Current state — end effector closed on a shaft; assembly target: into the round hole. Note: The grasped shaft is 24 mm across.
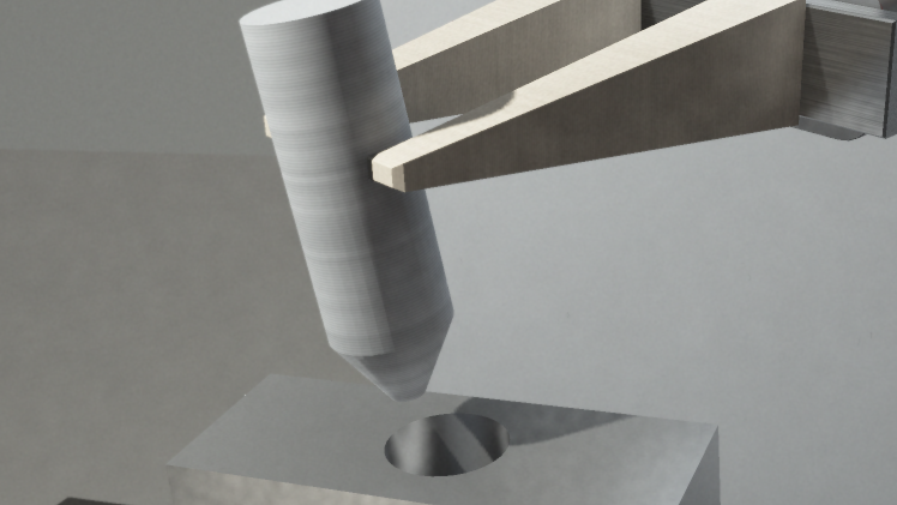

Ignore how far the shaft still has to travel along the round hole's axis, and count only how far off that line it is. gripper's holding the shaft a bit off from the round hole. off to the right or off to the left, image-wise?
to the left
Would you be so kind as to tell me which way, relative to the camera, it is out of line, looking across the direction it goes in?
Away from the camera
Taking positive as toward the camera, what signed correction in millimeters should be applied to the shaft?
+2.1 mm
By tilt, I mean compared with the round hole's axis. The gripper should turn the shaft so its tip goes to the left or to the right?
So the tip goes to the left.
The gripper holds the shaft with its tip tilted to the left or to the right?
The tip is tilted to the right.
